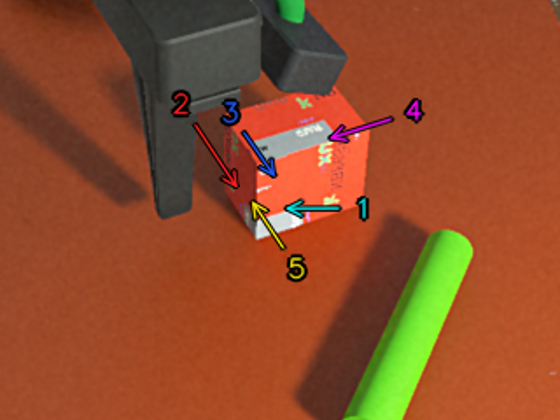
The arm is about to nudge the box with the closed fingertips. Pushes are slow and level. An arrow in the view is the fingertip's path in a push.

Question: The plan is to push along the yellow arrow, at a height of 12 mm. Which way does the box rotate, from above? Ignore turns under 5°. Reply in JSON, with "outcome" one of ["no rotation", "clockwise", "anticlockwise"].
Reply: {"outcome": "clockwise"}

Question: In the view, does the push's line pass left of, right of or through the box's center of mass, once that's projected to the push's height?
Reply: Left of it

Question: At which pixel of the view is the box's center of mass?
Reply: (294, 160)

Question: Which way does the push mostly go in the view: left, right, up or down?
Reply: up

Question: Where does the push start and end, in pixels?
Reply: From (283, 247) to (253, 203)
